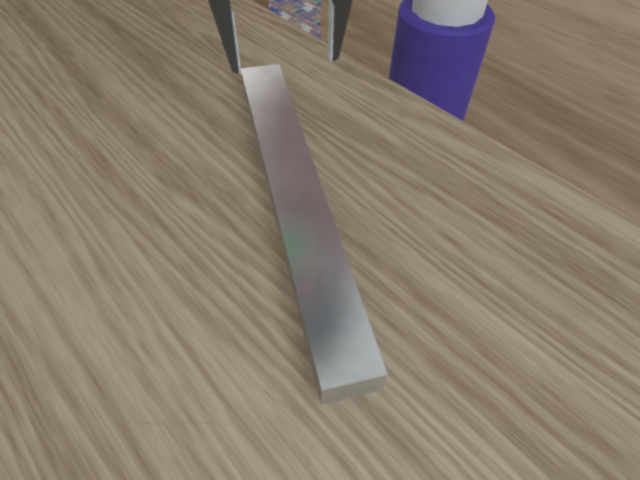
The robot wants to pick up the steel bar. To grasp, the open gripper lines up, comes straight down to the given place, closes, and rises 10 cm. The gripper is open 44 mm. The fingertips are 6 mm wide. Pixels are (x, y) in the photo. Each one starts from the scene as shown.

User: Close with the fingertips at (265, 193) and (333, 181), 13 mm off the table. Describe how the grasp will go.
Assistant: It's held firmly, and lifts cleanly.

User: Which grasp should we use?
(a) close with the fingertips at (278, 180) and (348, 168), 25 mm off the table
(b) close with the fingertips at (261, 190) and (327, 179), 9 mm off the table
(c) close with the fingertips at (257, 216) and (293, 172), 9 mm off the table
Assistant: (b)

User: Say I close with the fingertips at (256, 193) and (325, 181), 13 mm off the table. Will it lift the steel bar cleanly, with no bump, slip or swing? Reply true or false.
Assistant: true
